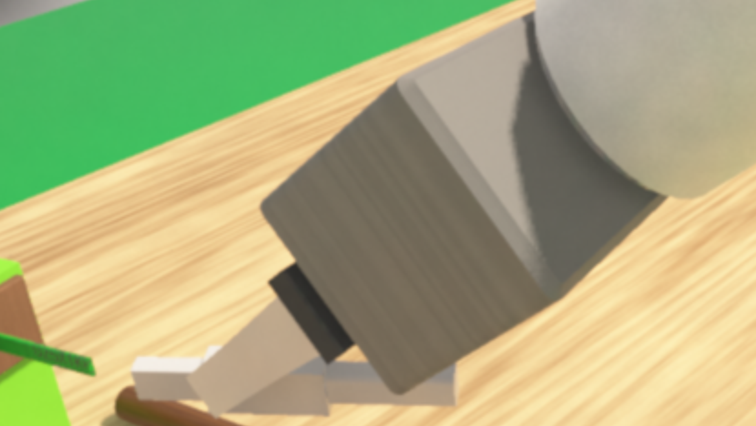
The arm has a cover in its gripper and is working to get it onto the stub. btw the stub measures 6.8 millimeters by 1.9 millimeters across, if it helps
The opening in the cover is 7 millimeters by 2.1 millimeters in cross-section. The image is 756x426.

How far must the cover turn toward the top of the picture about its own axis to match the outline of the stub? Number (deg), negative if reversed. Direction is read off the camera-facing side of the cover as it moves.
7
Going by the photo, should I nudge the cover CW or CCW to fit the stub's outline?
Nudge it 7° CW.
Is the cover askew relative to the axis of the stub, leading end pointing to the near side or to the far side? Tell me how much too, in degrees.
Near side, 20°
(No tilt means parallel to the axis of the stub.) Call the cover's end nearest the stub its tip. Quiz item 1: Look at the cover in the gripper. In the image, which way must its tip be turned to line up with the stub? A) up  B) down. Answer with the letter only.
A
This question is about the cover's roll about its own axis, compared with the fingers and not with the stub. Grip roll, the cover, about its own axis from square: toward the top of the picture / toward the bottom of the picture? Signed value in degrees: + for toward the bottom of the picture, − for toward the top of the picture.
11
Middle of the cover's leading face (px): [137, 378]
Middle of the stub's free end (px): [91, 367]
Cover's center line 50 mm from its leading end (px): [306, 381]
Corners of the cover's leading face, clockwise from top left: [136, 356], [145, 385], [138, 400], [129, 370]
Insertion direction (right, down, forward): [-0.84, -0.16, 0.51]
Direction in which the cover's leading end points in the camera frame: [-0.99, -0.01, 0.16]
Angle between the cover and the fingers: 45°
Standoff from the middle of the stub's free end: 19.0 mm
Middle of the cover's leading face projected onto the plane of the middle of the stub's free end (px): [91, 365]
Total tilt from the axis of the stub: 24°
